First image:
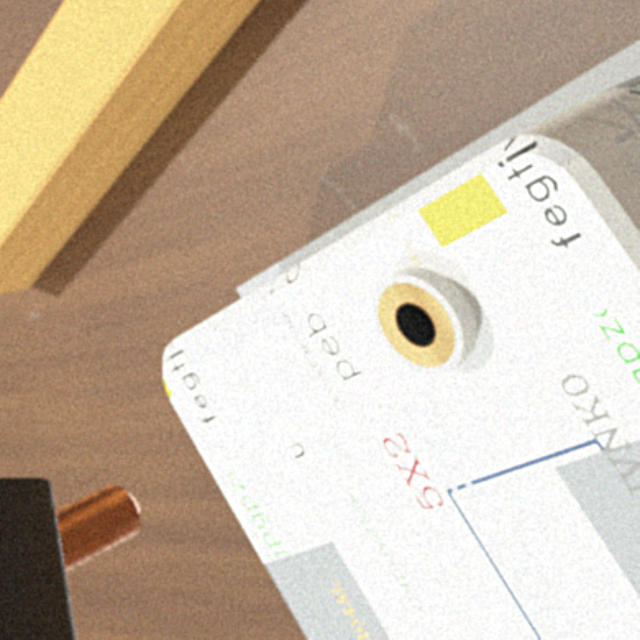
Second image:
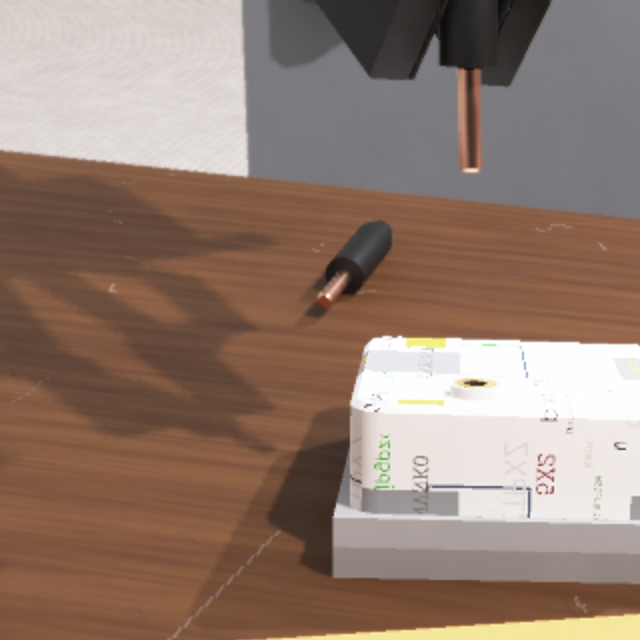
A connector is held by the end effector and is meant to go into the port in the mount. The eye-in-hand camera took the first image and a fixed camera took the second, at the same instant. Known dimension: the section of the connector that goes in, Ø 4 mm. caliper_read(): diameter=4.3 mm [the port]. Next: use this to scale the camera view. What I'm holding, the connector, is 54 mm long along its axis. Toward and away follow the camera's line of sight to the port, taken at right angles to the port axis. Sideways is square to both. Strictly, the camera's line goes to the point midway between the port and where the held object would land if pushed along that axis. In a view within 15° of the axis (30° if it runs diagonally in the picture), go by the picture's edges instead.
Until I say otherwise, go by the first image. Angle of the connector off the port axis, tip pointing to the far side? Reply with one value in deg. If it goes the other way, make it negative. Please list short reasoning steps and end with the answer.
If it were straight, the connector would be seen about 57° from end-on
It's seen about 54° from end-on
Its back end leans 57 - 54 = 3° to the near side, so its tip points to the far side
So: +3
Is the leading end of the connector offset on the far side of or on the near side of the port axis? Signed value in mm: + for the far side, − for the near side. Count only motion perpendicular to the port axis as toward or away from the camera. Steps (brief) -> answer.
The first image: tip at (126, 507), port at (415, 324)
The second image: tip at (470, 171), port at (475, 383)
Let g be the gap along the axis, d the offset away from the first image's camera, and s the offset downward in the first image
s ≈ 0.9 mm
In the first image it looks 25.2 mm out along the axis: 0.7 g + 0.71 d = 25.2
In the second image it looks -2.1 mm across the axis (right is positive): 1.0 d - 0.07 s = -2.1
Solving: g = 38.1 mm, d = -2.0 mm
So: -2.0
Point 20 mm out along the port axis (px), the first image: (266, 411)
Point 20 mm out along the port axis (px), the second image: (479, 274)
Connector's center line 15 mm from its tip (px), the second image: (469, 82)
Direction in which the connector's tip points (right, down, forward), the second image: [-0.01, 0.94, 0.34]
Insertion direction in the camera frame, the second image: [-0.05, 0.95, 0.30]
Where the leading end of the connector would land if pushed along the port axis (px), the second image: (464, 382)
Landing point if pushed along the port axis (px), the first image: (436, 325)
